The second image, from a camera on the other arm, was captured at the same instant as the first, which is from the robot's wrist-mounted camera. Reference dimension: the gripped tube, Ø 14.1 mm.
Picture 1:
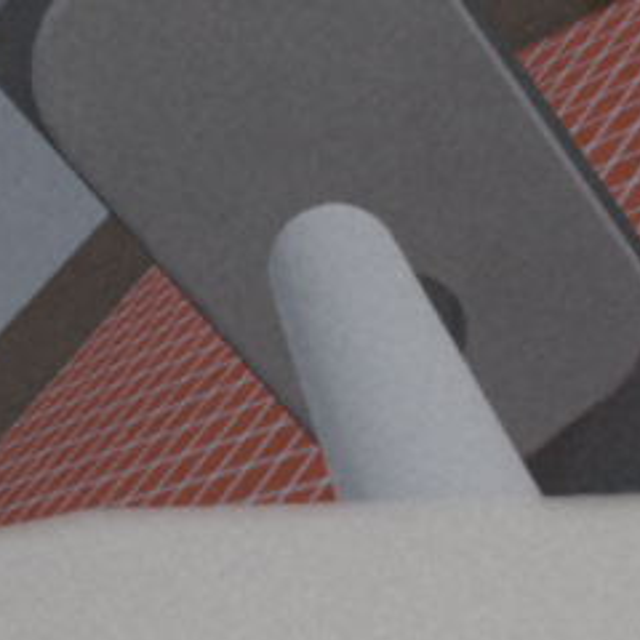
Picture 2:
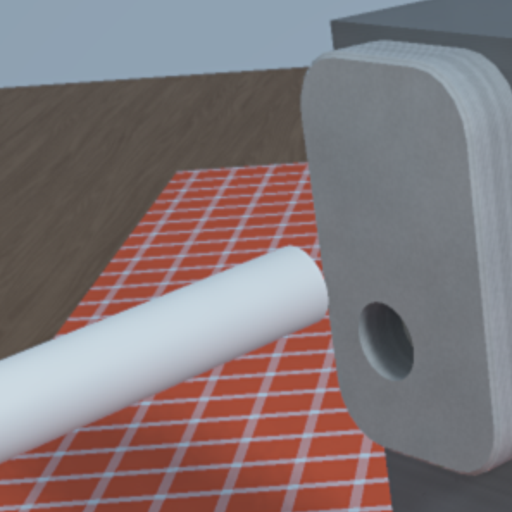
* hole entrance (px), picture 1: [404, 334]
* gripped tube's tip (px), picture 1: [334, 270]
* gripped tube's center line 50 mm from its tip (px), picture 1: [418, 460]
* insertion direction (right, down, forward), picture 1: [-0.17, -0.47, 0.87]
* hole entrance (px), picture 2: [385, 341]
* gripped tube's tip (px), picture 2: [301, 284]
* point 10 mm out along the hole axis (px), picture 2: [344, 357]
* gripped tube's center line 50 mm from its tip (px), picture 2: [54, 388]
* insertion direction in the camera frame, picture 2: [0.66, -0.36, 0.66]
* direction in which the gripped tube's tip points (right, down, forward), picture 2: [0.65, -0.42, 0.64]
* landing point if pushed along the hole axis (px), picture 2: [375, 258]
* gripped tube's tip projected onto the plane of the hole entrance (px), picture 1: [321, 231]
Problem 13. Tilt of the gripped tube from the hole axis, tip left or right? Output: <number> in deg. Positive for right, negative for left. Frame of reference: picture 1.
-1
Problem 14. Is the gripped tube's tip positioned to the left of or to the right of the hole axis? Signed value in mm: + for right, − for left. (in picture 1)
-5
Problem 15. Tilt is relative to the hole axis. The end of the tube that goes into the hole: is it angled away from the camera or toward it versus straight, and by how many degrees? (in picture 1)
Toward the camera, 3°
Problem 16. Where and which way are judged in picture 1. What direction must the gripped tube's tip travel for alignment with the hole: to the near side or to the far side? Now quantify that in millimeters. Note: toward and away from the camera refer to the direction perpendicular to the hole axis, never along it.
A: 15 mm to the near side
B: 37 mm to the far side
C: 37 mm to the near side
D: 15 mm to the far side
D
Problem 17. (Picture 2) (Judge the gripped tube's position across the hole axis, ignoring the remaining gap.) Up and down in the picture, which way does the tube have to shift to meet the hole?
Down
